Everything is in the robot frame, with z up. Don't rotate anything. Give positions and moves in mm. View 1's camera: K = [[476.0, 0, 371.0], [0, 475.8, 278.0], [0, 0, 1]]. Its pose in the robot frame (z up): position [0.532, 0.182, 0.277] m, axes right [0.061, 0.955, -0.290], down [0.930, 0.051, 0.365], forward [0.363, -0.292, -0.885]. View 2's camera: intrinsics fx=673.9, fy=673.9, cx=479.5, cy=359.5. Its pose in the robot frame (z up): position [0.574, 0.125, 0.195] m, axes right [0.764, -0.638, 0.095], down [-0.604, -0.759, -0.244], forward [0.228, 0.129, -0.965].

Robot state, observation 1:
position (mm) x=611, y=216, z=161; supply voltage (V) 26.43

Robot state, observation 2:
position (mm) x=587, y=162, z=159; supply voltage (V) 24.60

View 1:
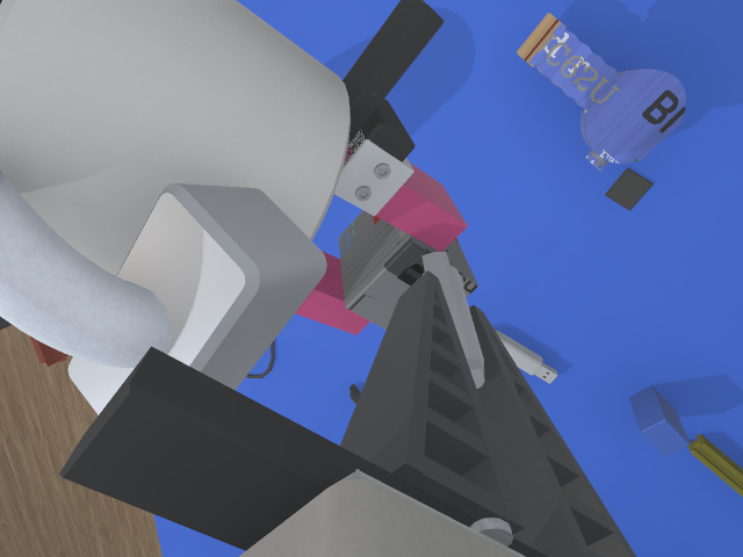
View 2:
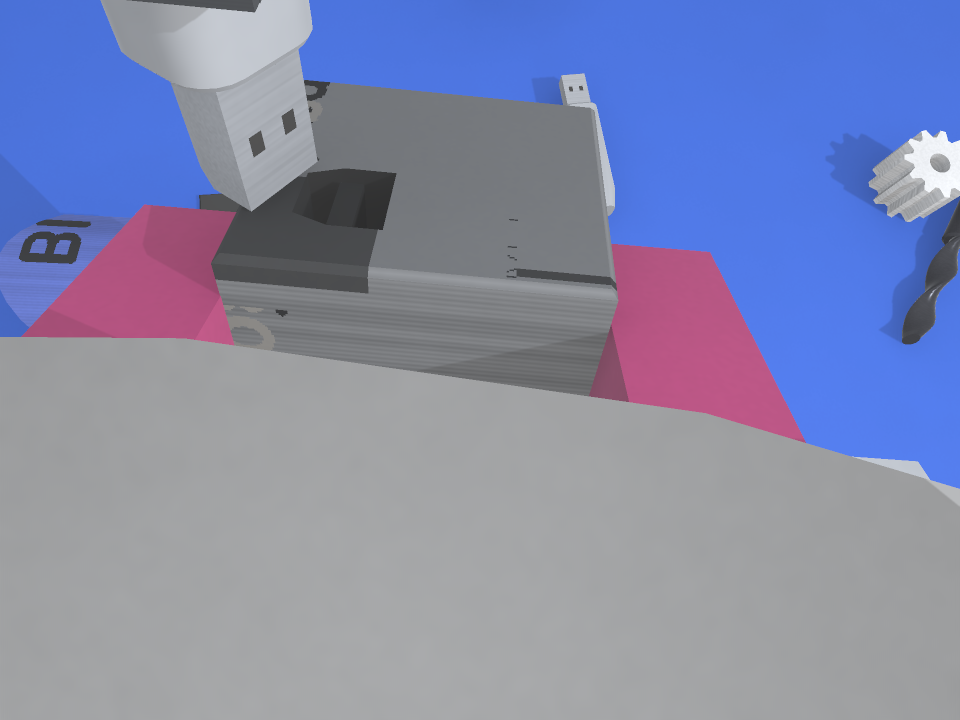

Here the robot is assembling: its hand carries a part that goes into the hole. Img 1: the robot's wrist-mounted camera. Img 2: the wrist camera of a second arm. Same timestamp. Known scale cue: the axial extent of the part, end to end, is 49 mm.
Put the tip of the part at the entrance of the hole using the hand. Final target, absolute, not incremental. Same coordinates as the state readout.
x=592, y=155, z=159

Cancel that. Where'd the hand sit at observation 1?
x=611, y=216, z=161
